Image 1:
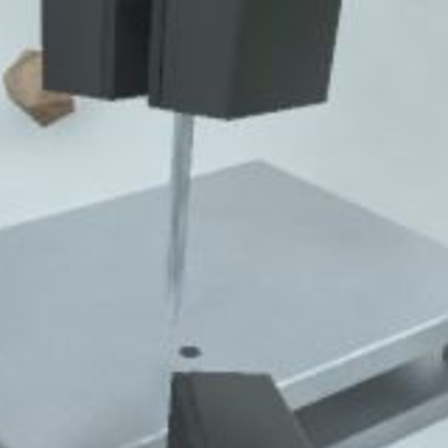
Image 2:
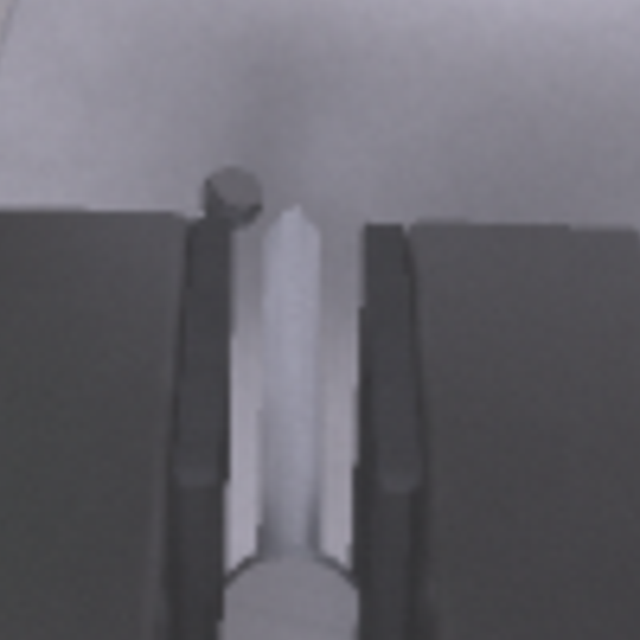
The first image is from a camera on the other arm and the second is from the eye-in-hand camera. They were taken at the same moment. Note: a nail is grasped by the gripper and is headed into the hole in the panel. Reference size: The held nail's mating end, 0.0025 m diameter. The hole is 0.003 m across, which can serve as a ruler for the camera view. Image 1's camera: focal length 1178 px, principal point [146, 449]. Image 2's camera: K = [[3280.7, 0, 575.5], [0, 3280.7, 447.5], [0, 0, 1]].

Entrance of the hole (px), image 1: [189, 351]
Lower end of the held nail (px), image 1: [170, 326]
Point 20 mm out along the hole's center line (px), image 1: [199, 206]
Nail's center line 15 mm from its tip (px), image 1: [178, 211]
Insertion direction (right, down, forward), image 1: [-0.04, 0.82, 0.57]
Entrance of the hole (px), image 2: [231, 198]
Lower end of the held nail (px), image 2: [293, 212]
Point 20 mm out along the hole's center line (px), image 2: [180, 301]
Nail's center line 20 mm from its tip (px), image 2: [291, 390]
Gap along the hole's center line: 3 mm
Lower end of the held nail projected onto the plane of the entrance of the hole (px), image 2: [297, 200]
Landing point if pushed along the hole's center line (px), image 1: [169, 344]

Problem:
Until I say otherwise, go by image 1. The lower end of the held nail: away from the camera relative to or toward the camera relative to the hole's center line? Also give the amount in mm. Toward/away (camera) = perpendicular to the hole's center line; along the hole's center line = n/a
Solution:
2 mm away

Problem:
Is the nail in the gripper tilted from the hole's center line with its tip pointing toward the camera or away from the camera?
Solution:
Toward

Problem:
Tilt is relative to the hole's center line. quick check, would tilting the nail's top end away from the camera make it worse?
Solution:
yes

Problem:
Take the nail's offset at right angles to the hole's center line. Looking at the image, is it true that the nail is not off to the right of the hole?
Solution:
Yes

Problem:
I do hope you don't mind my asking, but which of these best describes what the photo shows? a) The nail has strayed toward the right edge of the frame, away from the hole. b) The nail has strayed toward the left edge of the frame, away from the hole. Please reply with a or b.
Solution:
b

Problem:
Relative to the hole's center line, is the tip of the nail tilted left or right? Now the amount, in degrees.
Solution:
0°
